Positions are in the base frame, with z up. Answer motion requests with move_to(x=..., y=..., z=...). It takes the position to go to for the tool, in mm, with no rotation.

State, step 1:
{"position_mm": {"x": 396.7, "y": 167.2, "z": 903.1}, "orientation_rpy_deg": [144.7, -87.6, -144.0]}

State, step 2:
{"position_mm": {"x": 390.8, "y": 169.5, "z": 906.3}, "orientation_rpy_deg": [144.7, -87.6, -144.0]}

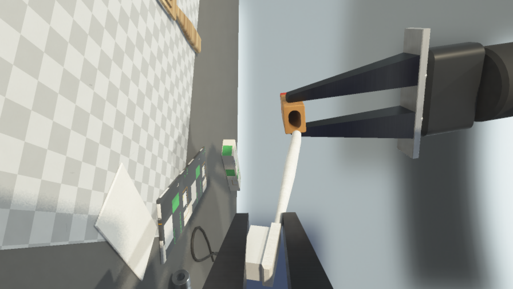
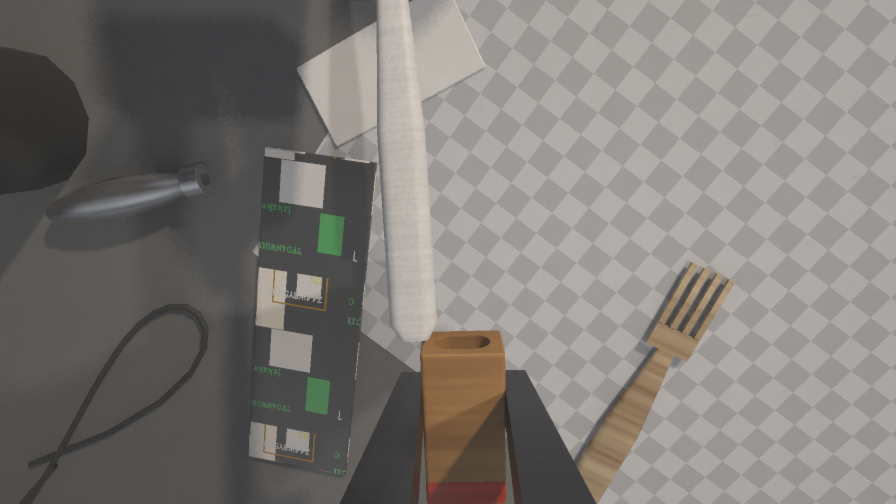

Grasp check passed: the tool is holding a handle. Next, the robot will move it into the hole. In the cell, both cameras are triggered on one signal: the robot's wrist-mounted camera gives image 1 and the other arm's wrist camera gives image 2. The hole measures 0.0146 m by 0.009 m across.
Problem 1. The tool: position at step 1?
{"x": 396.7, "y": 167.2, "z": 903.1}

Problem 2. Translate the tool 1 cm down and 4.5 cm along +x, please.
move_to(x=435.8, y=169.5, z=896.3)
